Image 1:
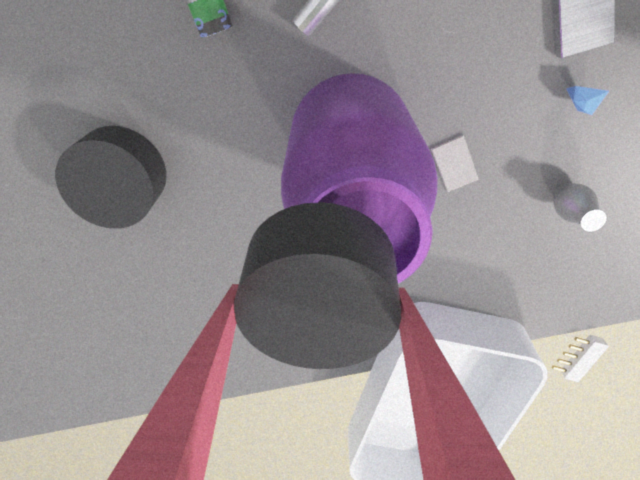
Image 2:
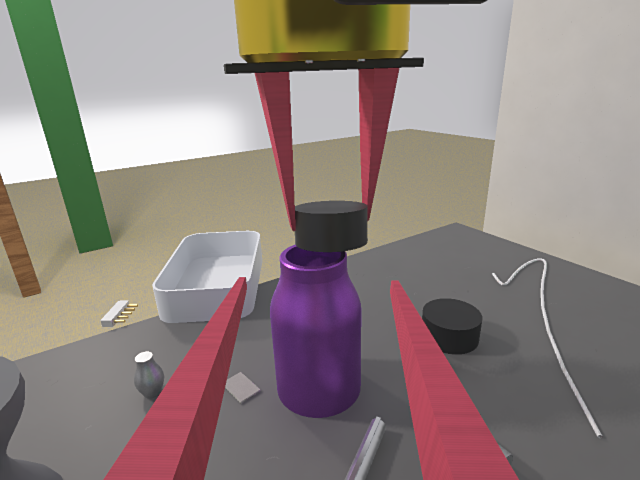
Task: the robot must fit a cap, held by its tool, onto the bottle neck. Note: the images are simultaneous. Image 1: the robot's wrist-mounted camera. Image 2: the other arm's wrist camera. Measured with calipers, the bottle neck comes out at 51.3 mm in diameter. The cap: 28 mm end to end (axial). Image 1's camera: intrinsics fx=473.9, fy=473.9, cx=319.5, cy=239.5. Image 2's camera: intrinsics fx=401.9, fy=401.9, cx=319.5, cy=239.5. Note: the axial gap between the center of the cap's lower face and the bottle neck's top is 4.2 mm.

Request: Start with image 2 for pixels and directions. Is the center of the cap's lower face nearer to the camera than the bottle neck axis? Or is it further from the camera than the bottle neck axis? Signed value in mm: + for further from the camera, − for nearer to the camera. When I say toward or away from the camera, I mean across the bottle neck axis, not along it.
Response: 12.3

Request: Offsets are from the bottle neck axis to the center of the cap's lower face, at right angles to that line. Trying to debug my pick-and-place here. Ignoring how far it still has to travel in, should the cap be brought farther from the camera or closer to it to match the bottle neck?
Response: Closer

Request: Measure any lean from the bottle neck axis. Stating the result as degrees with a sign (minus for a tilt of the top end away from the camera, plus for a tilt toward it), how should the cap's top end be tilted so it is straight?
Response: +8°

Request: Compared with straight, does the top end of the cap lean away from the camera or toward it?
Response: away
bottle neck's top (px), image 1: [365, 240]
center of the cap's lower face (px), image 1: [320, 263]
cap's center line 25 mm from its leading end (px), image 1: [317, 311]
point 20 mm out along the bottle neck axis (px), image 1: [369, 269]
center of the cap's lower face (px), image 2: [331, 242]
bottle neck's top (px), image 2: [313, 254]
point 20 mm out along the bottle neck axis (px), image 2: [312, 229]
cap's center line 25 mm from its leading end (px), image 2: [330, 210]
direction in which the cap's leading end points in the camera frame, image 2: [0.04, 0.97, 0.25]
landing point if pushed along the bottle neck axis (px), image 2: [331, 247]
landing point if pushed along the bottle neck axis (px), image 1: [320, 257]
